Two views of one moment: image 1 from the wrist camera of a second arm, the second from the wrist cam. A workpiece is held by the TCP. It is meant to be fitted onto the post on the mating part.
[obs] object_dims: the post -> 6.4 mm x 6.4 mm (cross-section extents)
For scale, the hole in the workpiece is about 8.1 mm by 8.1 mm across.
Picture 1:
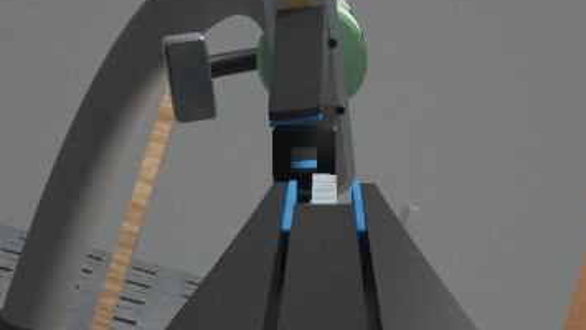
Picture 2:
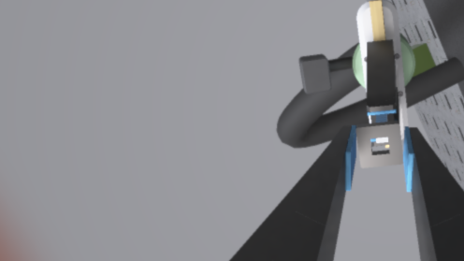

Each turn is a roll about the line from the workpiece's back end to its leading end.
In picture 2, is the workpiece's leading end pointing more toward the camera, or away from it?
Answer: away
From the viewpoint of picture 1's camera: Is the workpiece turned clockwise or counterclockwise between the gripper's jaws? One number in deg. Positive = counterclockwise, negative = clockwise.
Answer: -7.5
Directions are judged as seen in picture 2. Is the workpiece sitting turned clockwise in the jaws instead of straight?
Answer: no
